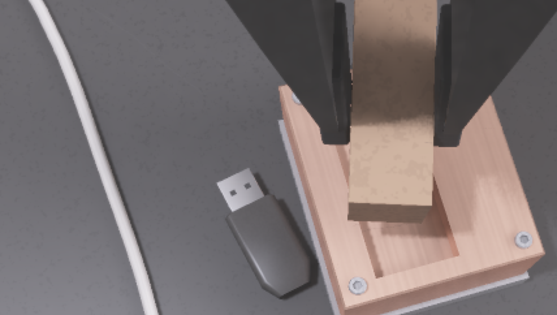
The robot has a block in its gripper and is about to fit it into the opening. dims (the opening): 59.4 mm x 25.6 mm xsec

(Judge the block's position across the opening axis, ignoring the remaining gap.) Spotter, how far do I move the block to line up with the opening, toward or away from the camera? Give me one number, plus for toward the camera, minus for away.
+6 mm

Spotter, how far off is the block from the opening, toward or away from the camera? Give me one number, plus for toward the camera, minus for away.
-6 mm

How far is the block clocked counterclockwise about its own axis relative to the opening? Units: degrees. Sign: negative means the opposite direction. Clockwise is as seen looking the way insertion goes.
-17.8

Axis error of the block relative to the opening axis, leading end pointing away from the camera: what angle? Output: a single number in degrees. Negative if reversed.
7.1
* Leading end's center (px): (387,124)
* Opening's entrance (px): (388,173)
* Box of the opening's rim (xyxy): [319, 73, 459, 278]
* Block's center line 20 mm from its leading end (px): (392,96)
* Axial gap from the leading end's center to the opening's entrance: 19 mm
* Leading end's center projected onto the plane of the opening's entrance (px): (382,152)
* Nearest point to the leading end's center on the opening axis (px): (393,146)
